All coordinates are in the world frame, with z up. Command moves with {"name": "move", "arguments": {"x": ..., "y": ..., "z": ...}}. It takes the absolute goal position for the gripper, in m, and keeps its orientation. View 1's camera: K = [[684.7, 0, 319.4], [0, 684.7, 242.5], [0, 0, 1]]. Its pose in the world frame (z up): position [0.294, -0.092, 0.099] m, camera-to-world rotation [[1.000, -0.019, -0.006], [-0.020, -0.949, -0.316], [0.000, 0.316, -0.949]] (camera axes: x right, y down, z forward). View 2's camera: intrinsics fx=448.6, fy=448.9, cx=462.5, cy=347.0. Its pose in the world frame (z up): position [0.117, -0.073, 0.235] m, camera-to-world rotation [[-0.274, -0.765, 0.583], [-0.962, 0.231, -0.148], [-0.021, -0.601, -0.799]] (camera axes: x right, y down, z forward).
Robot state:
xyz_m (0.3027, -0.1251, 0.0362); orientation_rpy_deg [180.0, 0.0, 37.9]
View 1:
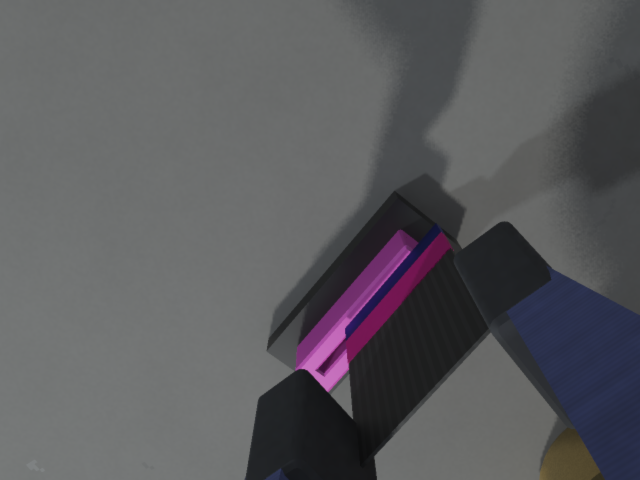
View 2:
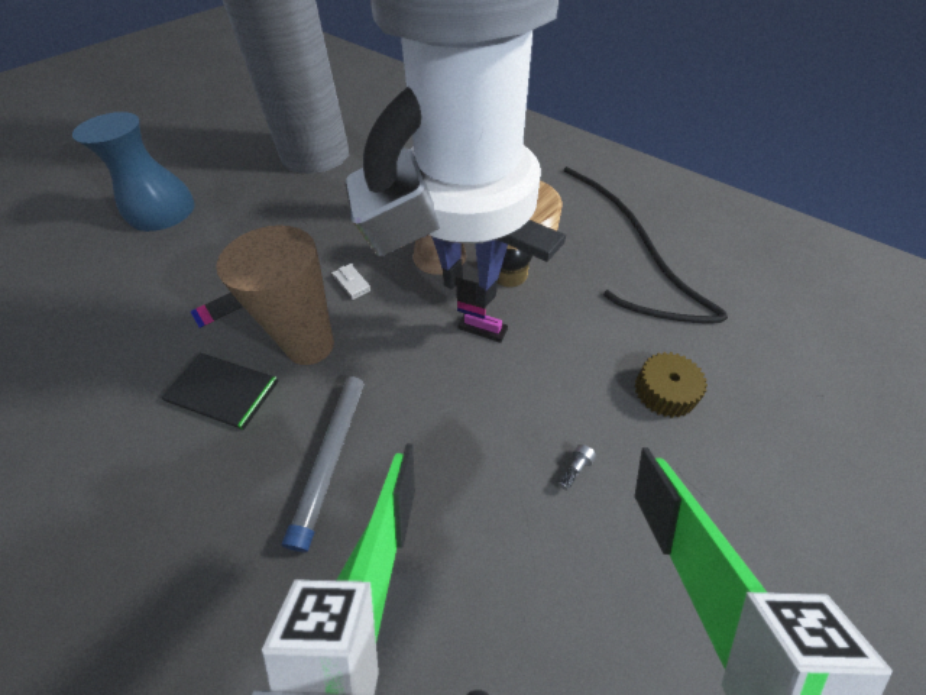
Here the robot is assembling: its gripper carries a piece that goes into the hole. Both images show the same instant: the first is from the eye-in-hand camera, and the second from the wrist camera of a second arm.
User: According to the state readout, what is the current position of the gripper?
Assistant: (0.3027, -0.1251, 0.0362)
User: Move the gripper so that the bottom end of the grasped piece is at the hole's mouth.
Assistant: {"name": "move", "arguments": {"x": 0.2993, "y": -0.1321, "z": 0.0351}}
